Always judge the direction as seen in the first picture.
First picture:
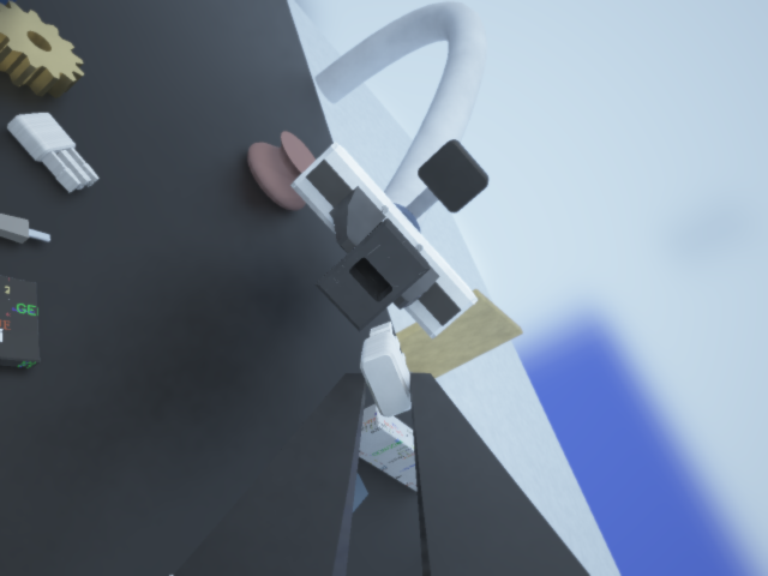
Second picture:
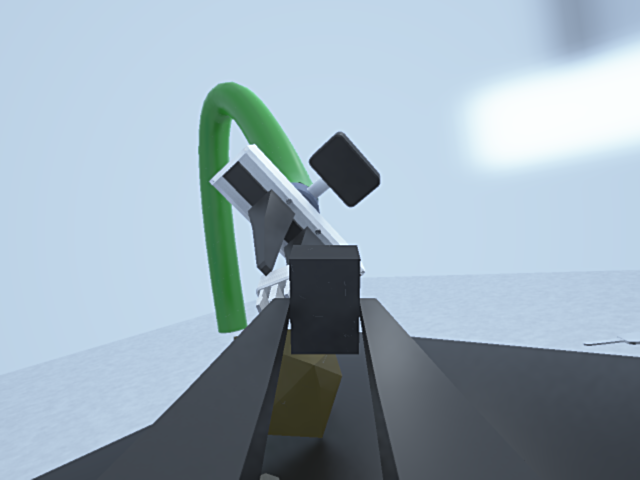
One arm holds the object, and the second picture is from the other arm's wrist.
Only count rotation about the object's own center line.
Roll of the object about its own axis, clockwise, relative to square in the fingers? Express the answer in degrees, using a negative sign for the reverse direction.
-21.5

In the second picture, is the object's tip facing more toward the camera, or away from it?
Toward

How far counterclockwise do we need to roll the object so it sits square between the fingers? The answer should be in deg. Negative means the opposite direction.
-21.5
